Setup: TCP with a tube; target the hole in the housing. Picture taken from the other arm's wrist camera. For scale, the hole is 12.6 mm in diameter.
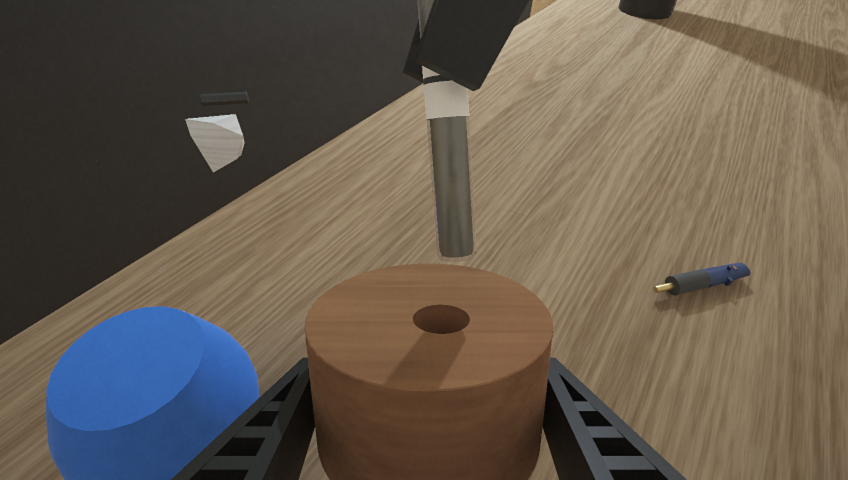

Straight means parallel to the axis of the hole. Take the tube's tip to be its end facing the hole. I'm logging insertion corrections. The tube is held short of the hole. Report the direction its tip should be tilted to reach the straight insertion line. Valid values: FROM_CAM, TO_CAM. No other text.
FROM_CAM
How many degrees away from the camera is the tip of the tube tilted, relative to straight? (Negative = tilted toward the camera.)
-7.8°
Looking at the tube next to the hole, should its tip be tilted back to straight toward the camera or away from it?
Its tip should be tilted back away from the camera.
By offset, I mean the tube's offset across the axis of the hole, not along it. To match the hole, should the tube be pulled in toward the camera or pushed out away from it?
Pulled in
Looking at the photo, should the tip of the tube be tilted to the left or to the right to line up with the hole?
To the left.
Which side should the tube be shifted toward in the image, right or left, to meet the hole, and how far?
Left, 3.2 mm
